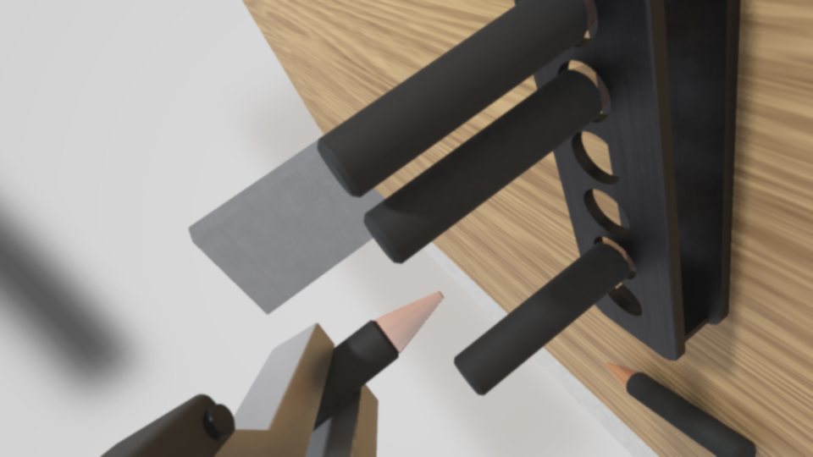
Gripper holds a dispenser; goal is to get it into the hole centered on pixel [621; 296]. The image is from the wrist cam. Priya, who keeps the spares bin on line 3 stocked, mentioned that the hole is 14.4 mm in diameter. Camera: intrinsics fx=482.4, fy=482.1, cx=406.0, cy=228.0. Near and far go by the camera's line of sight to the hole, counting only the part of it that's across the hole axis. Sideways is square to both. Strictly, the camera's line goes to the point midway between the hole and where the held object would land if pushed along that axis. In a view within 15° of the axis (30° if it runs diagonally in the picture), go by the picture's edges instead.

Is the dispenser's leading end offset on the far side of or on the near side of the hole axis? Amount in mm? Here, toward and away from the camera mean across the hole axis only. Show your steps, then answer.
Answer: Tip at (441, 294), hole at (621, 296)
Gap along the axis ≈ 43.7 mm
Pushed straight in, it lands at (567, 197)
Its miss has a component of 27.9 px to the near side
Scale that way ≈ 1.49 px/mm
Offset = 27.9 / 1.49 = 18.7 mm
Final answer: near side, 18.7 mm

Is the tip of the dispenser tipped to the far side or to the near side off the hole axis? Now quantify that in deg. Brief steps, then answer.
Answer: If it were straight, the dispenser would be seen about 83° from end-on
It's seen about 83° from end-on
Its tail end leans 83 - 83 = 0°
Final answer: 0°

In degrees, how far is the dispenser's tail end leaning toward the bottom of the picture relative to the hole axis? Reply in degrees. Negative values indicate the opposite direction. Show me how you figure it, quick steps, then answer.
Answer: Tip at (441, 294)
30 mm back along its center line: (347, 367)
If it were straight, that would be at (347, 367)
The difference has a component of 0.5 px toward the bottom of the picture
At about 4.03 px/mm, that's 0.5 / 4.03 = 0.1 mm
Its tail end leans asin(0.1 / 30) = 0° that way
Final answer: 0

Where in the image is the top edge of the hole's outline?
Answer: (604, 277)

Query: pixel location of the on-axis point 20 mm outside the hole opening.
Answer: (570, 338)
